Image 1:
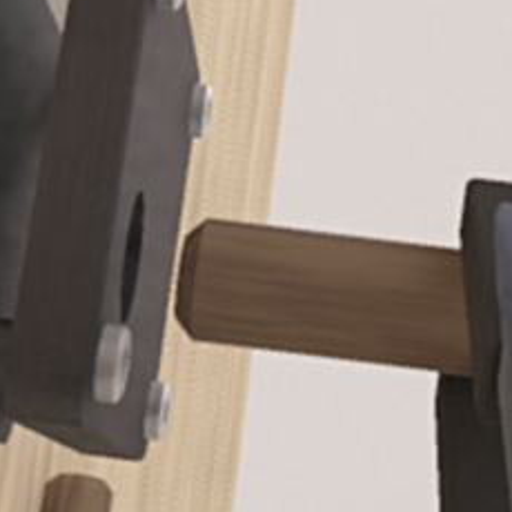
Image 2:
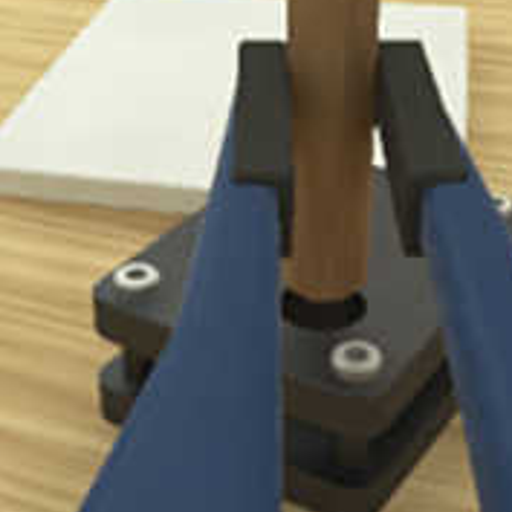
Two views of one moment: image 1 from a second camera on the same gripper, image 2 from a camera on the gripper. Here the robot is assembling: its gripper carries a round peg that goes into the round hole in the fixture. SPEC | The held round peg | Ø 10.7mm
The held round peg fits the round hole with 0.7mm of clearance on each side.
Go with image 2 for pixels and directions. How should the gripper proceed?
Shift the round peg 3 mm away from the camera. Then guide it straight in.
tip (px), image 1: (180,276)
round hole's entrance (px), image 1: (132,257)
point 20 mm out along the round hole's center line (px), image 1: (360,286)
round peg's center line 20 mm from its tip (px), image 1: (413,305)
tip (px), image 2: (324,286)
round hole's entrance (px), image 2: (321,304)
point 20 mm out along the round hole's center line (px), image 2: (326,171)
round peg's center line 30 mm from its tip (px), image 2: (332,70)
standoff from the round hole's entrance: 5 mm
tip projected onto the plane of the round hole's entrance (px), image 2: (323,316)
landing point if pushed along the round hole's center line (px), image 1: (127,270)
